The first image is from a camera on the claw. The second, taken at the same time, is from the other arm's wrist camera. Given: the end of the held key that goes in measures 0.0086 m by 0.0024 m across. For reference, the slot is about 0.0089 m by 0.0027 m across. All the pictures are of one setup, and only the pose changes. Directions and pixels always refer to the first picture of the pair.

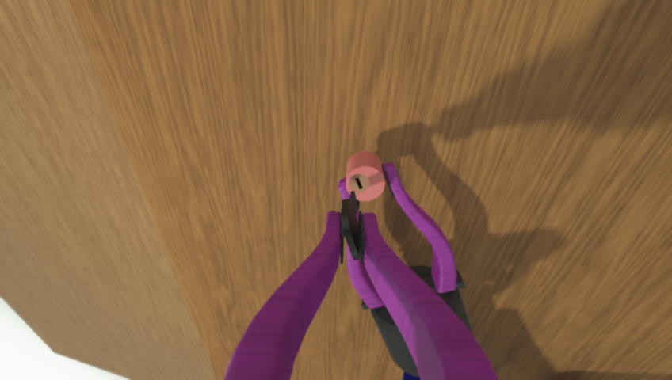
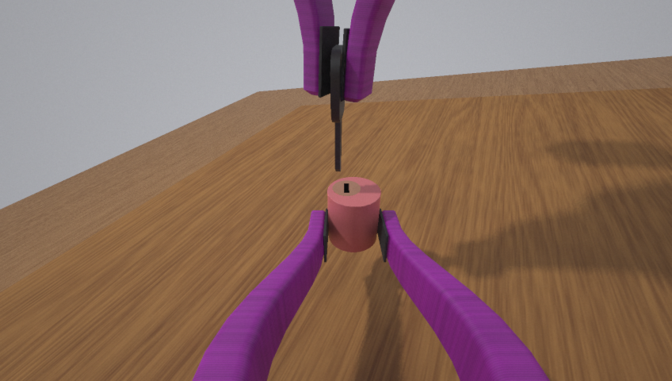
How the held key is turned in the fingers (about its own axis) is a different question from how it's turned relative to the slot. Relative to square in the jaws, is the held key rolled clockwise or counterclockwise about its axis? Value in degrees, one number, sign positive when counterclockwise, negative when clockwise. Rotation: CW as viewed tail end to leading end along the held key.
19

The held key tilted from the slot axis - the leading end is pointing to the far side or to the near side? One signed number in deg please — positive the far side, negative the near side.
0

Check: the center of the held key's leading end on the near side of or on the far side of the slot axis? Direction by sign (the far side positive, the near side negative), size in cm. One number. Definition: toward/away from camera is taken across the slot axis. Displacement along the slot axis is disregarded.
0.16
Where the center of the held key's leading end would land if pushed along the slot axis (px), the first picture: [353, 185]
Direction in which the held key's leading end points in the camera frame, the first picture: [0.06, -0.45, 0.89]

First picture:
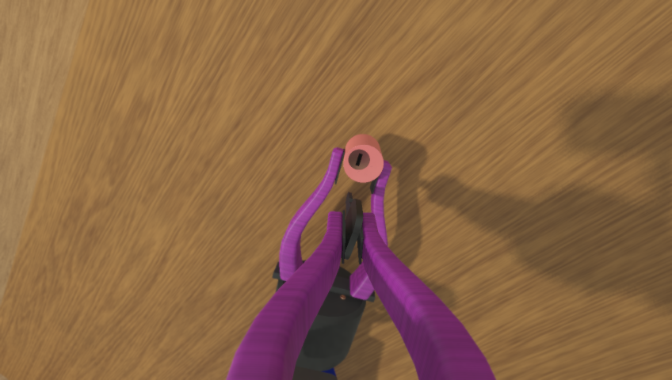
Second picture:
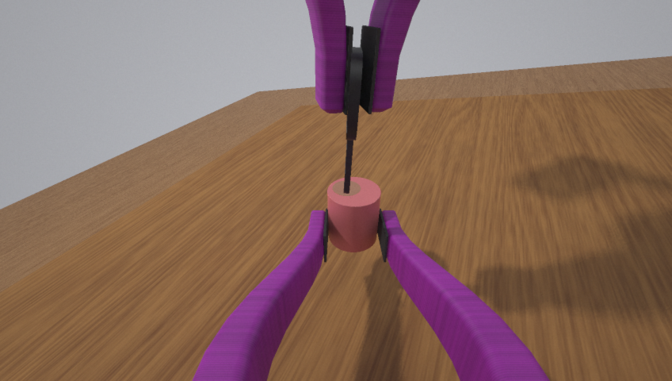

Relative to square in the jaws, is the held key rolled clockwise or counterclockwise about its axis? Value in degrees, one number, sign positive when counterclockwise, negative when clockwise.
-15

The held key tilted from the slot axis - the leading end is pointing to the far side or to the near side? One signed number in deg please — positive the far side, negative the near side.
-1

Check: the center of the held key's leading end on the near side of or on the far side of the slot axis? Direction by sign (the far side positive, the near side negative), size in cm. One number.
2.01
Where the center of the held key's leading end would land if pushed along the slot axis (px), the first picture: [349, 186]
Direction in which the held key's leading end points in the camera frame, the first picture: [0.01, -0.43, 0.90]

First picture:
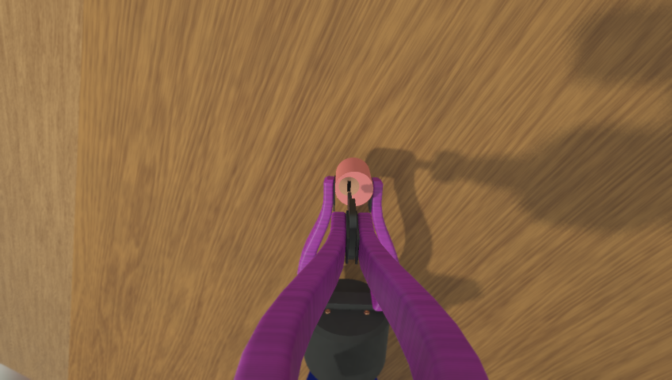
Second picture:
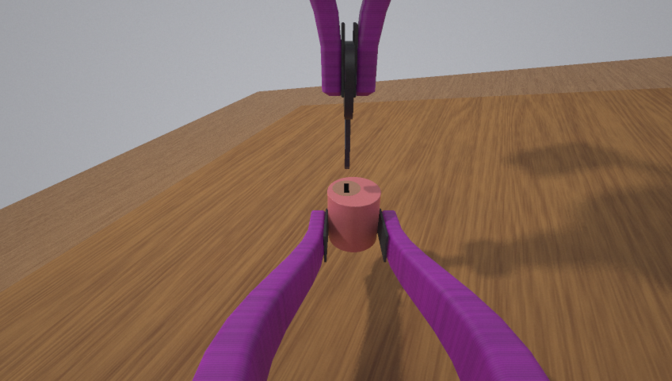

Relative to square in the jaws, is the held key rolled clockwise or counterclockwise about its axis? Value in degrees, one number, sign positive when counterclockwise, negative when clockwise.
0

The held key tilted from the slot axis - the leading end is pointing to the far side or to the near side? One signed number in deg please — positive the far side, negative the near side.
0

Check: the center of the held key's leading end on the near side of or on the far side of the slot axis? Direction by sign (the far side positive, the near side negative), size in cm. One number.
0.00
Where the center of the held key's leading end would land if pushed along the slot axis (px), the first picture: [349, 186]
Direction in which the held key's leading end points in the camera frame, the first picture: [0.01, -0.43, 0.90]

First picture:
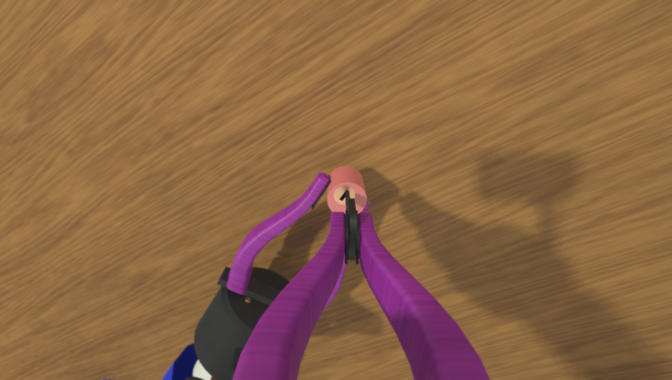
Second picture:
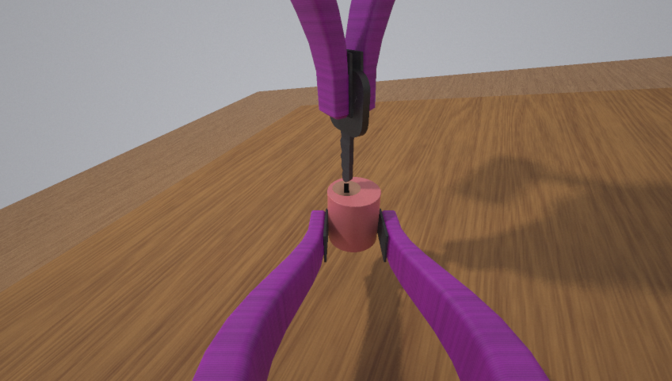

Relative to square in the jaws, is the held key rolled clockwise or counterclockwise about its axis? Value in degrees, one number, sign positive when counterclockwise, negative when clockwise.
0

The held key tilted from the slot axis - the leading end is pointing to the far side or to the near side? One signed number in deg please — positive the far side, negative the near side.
0

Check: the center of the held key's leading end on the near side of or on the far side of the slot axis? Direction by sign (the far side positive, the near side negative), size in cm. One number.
-0.28
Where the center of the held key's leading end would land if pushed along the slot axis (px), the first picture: [347, 191]
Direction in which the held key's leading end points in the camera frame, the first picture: [-0.02, -0.44, 0.90]
